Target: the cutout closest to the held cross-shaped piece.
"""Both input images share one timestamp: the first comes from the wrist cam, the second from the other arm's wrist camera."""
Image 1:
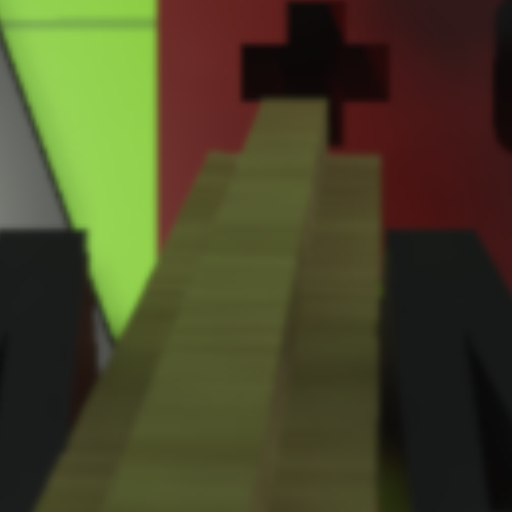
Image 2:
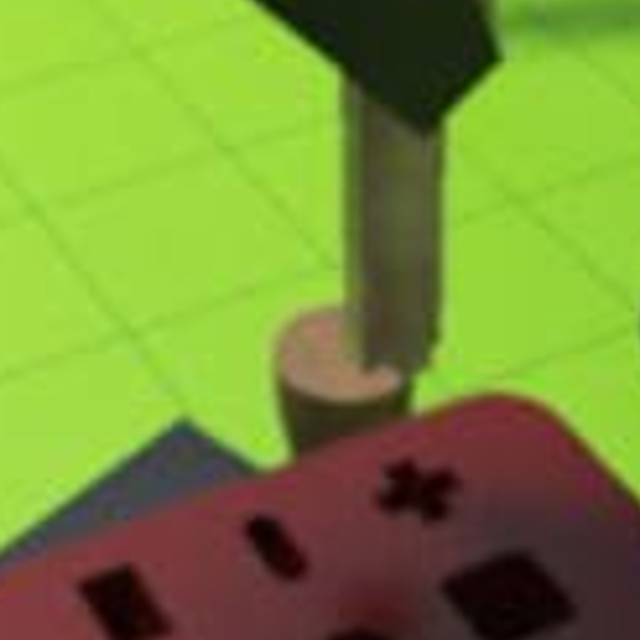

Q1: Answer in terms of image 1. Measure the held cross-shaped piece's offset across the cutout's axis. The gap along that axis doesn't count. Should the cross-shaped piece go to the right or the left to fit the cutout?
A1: It should go to the right.
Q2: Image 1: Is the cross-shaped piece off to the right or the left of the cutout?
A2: It's off to the left.
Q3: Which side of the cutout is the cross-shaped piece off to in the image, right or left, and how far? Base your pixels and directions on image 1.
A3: Left, 3 mm
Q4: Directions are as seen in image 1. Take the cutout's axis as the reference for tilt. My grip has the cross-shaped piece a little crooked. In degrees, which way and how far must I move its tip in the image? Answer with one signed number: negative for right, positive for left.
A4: 5°
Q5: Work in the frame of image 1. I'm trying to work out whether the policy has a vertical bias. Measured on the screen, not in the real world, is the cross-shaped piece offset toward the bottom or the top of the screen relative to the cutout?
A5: Bottom
